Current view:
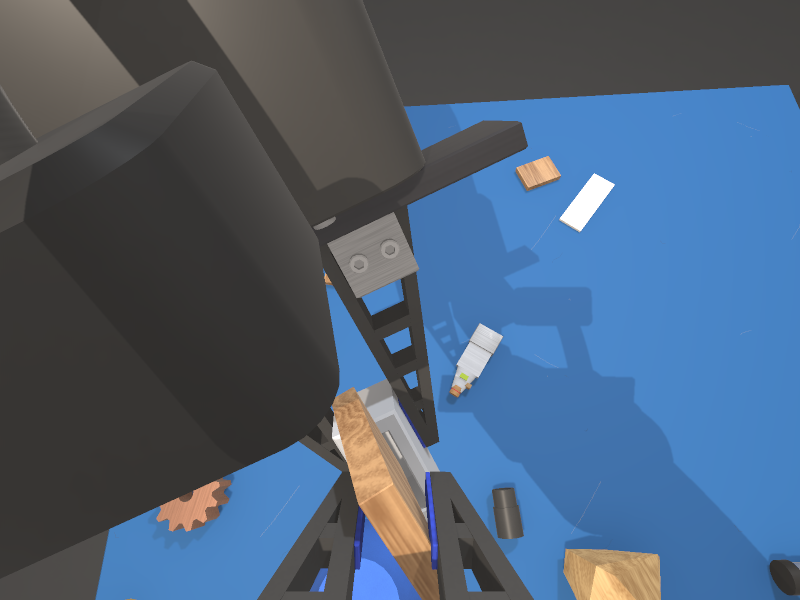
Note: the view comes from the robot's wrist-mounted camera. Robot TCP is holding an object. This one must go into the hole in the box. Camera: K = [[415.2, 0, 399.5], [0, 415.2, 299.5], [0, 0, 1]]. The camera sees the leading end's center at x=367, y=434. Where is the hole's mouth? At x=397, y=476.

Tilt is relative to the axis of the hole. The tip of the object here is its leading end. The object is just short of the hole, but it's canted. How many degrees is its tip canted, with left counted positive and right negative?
+10.6°

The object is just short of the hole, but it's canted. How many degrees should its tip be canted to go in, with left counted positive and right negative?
-10.6°

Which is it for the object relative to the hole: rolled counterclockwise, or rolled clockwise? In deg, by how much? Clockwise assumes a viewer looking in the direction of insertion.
Counterclockwise, 0.8°

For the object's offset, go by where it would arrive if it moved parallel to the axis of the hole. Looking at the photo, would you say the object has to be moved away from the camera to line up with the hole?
Yes

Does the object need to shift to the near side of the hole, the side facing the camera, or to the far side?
far

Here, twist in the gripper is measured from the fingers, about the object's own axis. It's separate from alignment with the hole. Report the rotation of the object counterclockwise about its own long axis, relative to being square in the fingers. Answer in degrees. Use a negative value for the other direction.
+26.7

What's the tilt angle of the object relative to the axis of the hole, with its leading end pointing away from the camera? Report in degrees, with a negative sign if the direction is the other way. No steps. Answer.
+4.1

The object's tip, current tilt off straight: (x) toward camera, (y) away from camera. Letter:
y

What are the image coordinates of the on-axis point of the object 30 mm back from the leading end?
x=398, y=514

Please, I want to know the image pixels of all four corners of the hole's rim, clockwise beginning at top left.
x=361, y=444, x=388, y=432, x=430, y=507, x=405, y=517

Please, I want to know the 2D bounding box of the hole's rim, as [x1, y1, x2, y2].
[361, 432, 430, 517]

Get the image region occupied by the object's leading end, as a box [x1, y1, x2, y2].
[330, 386, 400, 479]

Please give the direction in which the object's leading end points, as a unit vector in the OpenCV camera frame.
[-0.28, -0.22, 0.94]

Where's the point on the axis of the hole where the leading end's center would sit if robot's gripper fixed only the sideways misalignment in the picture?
x=398, y=485

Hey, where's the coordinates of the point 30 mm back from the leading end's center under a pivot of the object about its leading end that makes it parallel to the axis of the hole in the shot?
x=371, y=529

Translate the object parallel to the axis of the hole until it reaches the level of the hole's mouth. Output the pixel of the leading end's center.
x=366, y=426
